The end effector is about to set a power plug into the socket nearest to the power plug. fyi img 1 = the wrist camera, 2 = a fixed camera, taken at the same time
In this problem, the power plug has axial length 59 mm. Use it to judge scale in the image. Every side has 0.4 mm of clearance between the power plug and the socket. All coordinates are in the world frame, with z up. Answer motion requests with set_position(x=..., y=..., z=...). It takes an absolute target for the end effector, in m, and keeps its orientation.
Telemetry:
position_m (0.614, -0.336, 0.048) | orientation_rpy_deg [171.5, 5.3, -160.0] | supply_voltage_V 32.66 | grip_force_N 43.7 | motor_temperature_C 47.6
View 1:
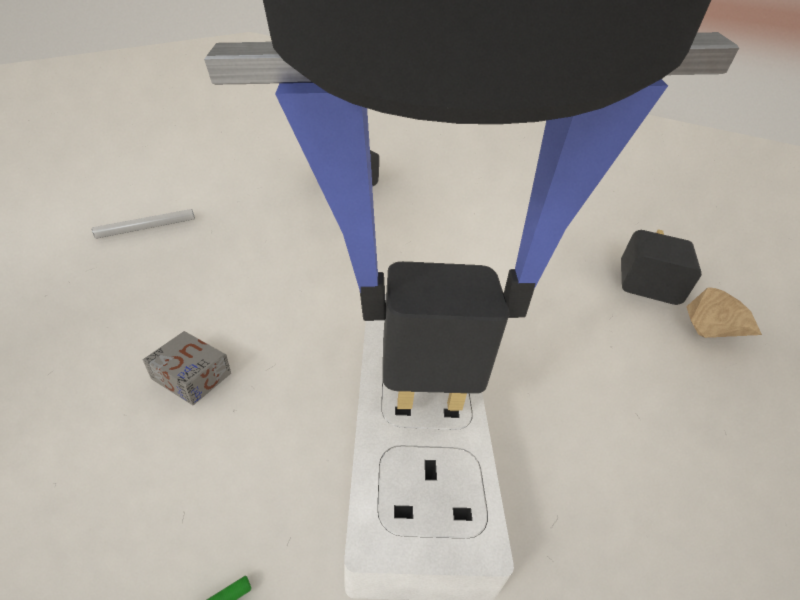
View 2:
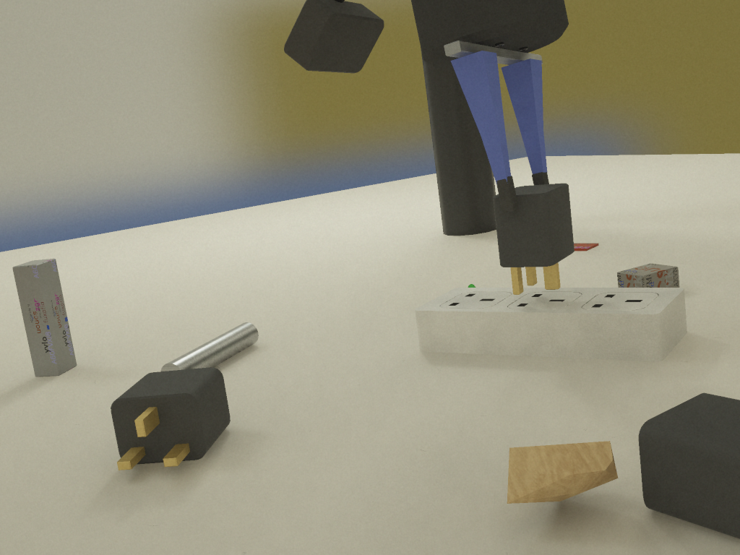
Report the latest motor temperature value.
47.6 C
